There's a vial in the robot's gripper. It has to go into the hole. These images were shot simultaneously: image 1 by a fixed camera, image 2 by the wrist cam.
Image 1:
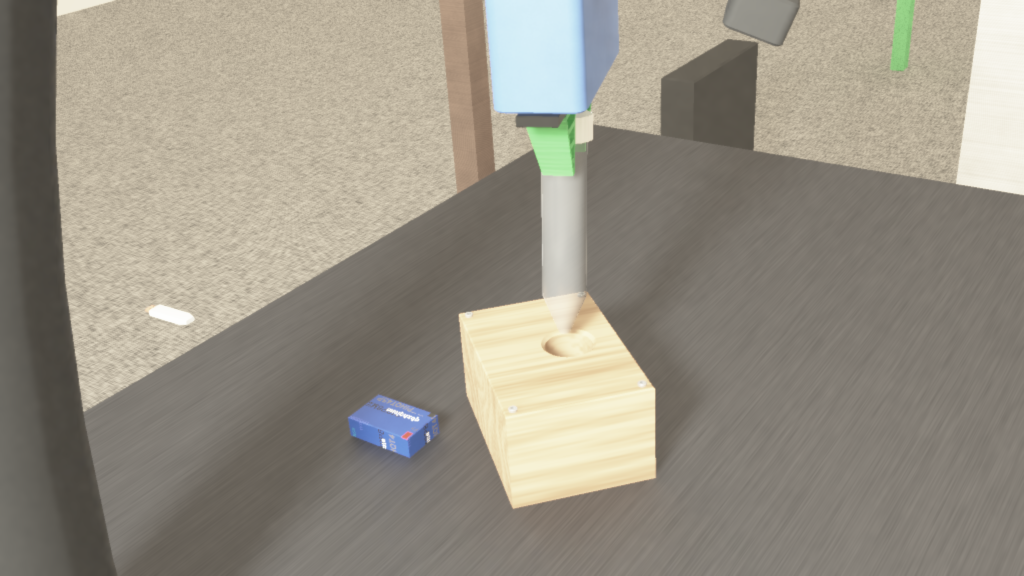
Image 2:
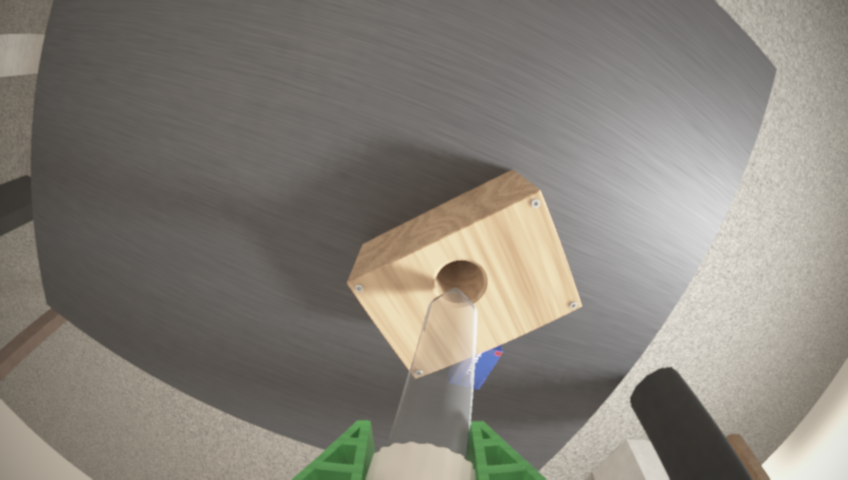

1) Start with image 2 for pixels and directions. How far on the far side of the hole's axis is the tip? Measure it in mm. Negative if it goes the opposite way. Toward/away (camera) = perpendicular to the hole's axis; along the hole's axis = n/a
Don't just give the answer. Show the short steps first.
Image 2: tip at [455, 292], hole at [460, 283]
Image 1: tip at [564, 331], hole at [568, 342]
Let g be the gap along the axis, d the offset away from image 2's camera, and s the offset to the right in image 2
s ≈ -3.6 mm
In image 2 it looks 4.6 mm out along the axis: 0.49 g + 0.87 d + 0.02 s = 4.6
In image 1 it looks 6.7 mm out along the axis: 0.86 g + 0.01 d - 0.51 s = 6.7
Solving: g = 5.6 mm, d = 2.2 mm
=> +2.2
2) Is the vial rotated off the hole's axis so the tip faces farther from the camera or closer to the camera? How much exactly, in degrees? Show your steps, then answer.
Tip at [455, 292]
50 mm back along its center line: [446, 346]
If it were straight, that would be at [464, 347]
The difference has a component of 3.3 px closer to the camera
At about 1.7 px/mm, that's 3.3 / 1.7 = 1.9 mm
Its rear end leans asin(1.9 / 50) = 2° that way, so its tip points farther from the camera
=> Farther, 2 degrees
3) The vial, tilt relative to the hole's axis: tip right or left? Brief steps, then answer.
Tip at [455, 292]
50 mm back along its center line: [446, 346]
If it were straight, that would be at [464, 347]
The difference has a component of 17.1 px left
At about 2.22 px/mm, that's 17.1 / 2.22 = 7.7 mm
Its rear end leans asin(7.7 / 50) = 9° that way, so its tip points right
=> Right
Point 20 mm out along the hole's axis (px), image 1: [567, 313]
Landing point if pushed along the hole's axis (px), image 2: [454, 288]
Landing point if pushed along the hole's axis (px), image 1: [565, 339]
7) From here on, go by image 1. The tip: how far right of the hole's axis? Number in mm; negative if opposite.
-2.1
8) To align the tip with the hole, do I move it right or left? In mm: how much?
Right, 2.1 mm
